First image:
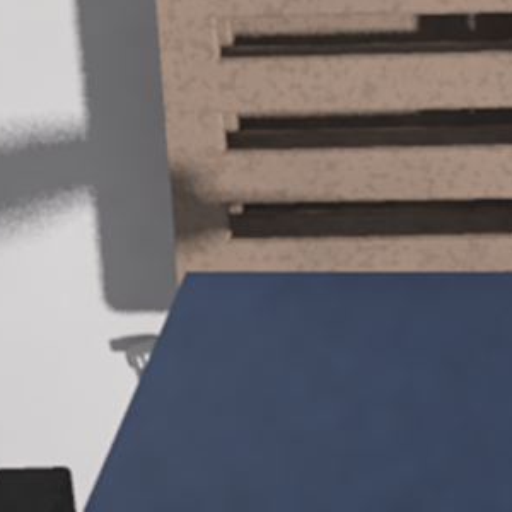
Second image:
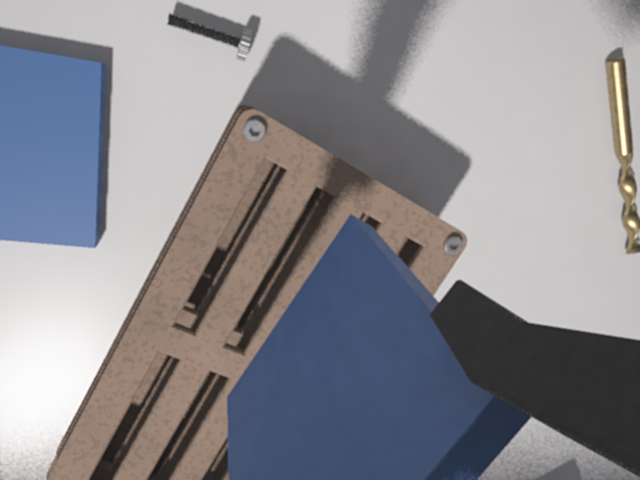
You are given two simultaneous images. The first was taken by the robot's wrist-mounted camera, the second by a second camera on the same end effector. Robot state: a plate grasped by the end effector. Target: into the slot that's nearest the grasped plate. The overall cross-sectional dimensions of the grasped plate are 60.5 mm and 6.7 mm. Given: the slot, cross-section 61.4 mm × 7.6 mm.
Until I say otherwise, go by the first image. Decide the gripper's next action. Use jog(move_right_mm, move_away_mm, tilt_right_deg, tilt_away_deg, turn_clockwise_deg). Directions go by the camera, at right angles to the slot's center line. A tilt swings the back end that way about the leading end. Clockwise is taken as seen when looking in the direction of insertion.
jog(1.2, -0.6, -3, 0, -2)
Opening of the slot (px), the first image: (382, 219)
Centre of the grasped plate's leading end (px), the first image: (378, 290)
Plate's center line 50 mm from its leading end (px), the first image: (408, 495)
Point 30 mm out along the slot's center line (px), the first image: (385, 280)
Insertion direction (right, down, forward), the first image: [0.03, -0.21, 0.98]
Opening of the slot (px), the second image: (279, 274)
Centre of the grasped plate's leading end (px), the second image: (296, 314)
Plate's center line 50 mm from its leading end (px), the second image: (338, 460)
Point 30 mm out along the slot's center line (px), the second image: (294, 315)
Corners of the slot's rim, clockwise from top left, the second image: (316, 186), (336, 197), (244, 354), (224, 346)
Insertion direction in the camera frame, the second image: [-0.20, -0.32, 0.93]
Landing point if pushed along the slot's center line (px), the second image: (279, 270)
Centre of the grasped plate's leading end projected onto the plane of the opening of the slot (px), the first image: (377, 222)

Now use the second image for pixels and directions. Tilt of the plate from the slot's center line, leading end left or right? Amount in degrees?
Right, 2.2 degrees

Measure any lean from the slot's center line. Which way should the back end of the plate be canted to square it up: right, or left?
It should be canted right.
